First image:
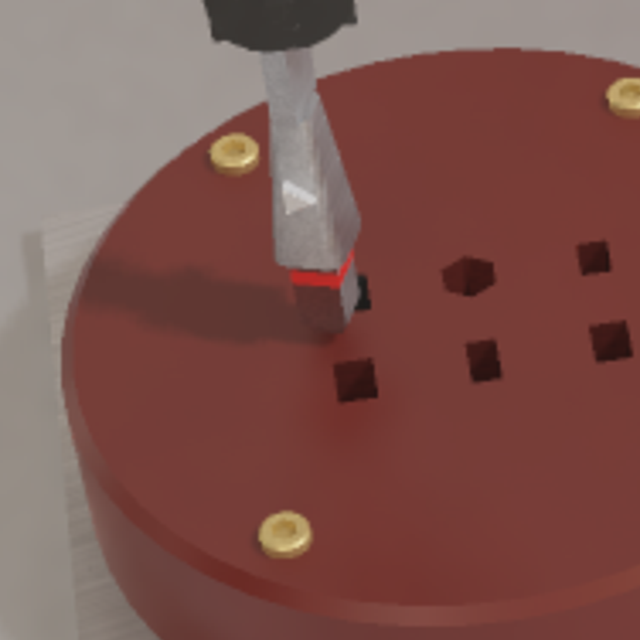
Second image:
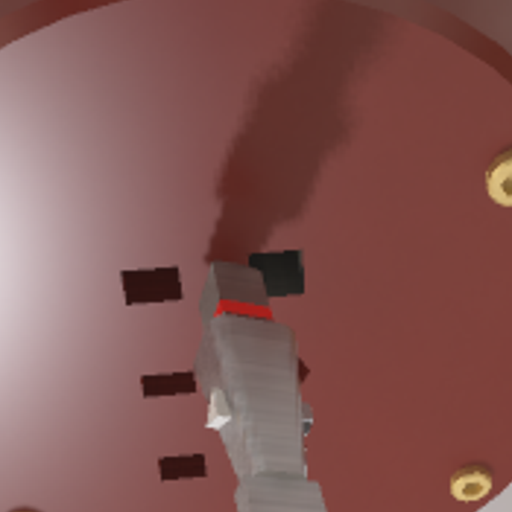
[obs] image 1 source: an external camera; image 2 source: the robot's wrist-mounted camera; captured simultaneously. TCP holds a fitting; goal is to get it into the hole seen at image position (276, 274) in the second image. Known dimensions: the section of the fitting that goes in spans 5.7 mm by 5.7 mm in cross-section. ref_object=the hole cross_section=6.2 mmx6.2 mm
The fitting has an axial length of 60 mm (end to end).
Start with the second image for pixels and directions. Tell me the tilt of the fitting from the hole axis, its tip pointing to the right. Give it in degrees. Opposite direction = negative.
-4

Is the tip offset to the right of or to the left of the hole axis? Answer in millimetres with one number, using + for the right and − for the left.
-6

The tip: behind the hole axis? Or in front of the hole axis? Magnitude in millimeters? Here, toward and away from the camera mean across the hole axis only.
2 mm in front

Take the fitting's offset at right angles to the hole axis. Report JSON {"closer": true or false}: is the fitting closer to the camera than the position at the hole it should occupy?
{"closer": true}

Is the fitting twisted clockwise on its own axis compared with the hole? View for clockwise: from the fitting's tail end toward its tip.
yes

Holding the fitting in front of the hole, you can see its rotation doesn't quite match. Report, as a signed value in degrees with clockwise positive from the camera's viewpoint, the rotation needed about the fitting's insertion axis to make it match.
-21 degrees
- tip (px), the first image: (332, 322)
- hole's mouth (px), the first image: (342, 295)
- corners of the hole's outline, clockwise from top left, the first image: (313, 281), (366, 273), (371, 309), (318, 317)
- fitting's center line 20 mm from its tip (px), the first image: (309, 192)
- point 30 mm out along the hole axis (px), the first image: (311, 110)
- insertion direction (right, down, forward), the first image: [-0.01, 0.68, 0.74]
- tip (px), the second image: (226, 275)
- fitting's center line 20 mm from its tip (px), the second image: (255, 398)
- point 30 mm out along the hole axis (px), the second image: (306, 466)
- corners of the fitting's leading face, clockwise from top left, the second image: (215, 259), (245, 265), (236, 290), (207, 285)
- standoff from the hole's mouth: 1 mm
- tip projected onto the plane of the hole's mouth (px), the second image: (225, 267)
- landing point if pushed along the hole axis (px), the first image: (333, 331)
